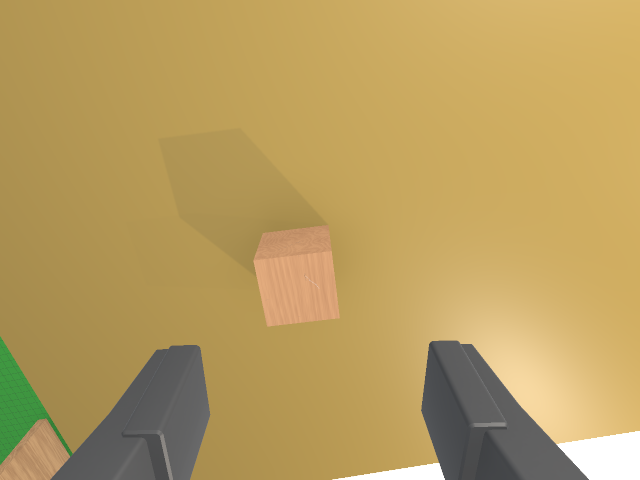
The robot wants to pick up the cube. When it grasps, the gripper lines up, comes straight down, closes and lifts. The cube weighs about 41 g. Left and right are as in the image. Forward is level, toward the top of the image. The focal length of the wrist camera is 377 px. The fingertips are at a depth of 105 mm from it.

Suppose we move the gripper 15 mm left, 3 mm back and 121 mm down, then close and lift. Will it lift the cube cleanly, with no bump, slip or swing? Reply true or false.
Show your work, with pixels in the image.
Open fingertips: [235, 235] and [340, 234]
Their height above the table: 14 mm
Way in: clear.
The fingers overlap it by 26 mm from their tips.
Width at the pads: 41 mm
Once gripped, the pads press on it about 5° from head-on.
Weight: about 41 g
Center of mass: [299, 273], 18 mm horizontally from the middle of where it's gripped
The pads can hold that.
Answer: true

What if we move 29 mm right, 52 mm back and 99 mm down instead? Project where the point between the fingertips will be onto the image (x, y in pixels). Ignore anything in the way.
[365, 329]

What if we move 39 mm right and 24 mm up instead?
[491, 452]
